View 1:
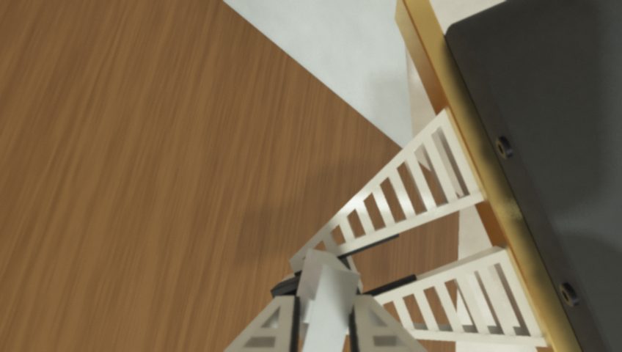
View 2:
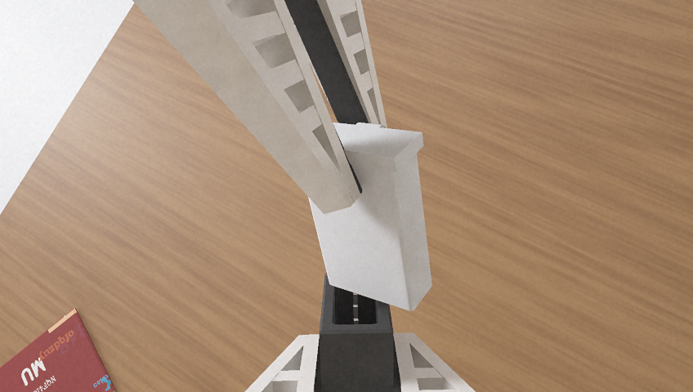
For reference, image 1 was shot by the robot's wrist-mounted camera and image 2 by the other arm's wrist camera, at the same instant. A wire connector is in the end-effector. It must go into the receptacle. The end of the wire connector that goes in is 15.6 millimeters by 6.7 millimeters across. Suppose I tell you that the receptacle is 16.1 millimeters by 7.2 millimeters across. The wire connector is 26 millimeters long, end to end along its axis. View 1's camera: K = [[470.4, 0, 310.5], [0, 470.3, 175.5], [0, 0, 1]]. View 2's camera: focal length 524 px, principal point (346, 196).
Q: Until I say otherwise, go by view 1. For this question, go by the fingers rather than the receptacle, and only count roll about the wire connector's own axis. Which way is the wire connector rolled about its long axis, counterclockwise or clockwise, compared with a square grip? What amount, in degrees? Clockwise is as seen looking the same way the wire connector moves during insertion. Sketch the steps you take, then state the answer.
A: Across its leading end, its midline runs from (299, 279) to (327, 285)
Square in the fingers, that would run from (299, 283) to (327, 281)
So it's rolled about 15° clockwise
So: clockwise, 15 deg
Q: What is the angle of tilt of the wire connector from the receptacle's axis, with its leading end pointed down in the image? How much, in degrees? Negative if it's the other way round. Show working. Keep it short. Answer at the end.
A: Leading end at (313, 282)
20 mm back along its center line: (326, 306)
If it were straight, that would be at (299, 300)
The difference has a component of 5.4 px down in the image
At about 5.13 px/mm, that's 5.4 / 5.13 = 1.1 mm
Its tail end leans asin(1.1 / 20) = 3° that way, so its leading end points up in the image
So: -3
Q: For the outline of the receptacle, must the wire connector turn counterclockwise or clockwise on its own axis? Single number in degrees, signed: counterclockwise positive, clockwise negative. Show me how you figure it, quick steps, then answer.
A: Across its leading end, its midline runs from (299, 279) to (327, 285)
Matched to the receptacle, that would run from (308, 269) to (318, 295)
So it's rolled about 54° counterclockwise
So: -54
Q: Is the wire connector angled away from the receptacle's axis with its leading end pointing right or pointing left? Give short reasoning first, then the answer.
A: Leading end at (313, 282)
20 mm back along its center line: (326, 306)
If it were straight, that would be at (299, 300)
The difference has a component of 25.9 px right
At about 5.03 px/mm, that's 25.9 / 5.03 = 5.1 mm
Its tail end leans asin(5.1 / 20) = 15° that way, so its leading end points left
So: left
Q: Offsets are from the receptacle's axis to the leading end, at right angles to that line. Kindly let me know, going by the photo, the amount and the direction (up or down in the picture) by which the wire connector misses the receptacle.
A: Up, 4.3 mm
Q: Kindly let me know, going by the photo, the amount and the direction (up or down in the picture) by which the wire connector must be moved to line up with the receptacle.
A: Down, 4.3 mm
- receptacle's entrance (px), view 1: (314, 297)
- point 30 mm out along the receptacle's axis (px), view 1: (292, 332)
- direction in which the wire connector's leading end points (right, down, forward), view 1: [-0.12, -0.01, 0.99]
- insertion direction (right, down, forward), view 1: [0.14, 0.04, 0.99]
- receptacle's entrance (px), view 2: (355, 297)
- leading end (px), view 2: (379, 285)
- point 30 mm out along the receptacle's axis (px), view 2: (350, 114)
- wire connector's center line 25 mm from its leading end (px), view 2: (353, 142)
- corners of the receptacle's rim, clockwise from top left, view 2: (334, 276), (375, 275), (380, 323), (331, 324)
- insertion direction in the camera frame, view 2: [0.03, 0.95, 0.30]
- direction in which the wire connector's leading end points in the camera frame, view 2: [0.17, 0.85, 0.50]
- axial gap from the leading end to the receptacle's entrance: 3.1 mm
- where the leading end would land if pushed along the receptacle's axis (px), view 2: (379, 302)
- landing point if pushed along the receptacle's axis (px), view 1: (315, 280)
